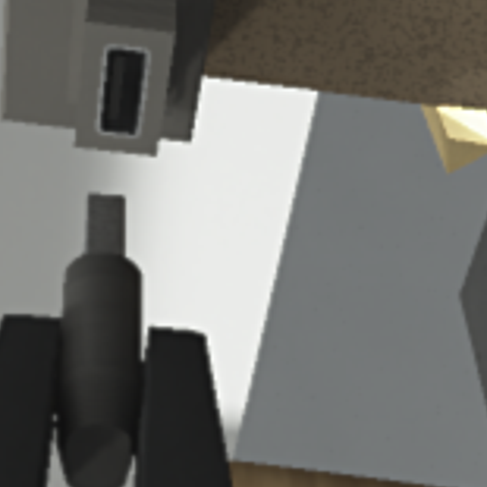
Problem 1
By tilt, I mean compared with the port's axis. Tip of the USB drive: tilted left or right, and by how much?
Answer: Left by 3°

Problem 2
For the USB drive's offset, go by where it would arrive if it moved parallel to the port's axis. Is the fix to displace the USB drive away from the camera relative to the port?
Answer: No

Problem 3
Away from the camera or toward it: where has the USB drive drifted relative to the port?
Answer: Away from it

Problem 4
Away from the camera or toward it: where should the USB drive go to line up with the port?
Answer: Toward it

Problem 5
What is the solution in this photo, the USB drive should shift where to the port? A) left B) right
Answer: B
